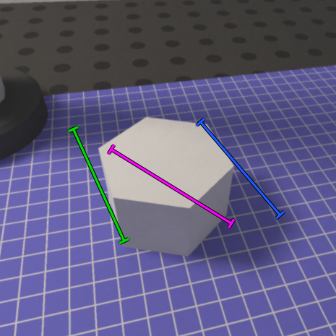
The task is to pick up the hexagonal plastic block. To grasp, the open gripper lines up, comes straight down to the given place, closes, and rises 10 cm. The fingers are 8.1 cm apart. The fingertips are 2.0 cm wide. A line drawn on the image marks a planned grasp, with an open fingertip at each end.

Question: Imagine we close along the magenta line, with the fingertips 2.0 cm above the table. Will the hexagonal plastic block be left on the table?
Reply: No
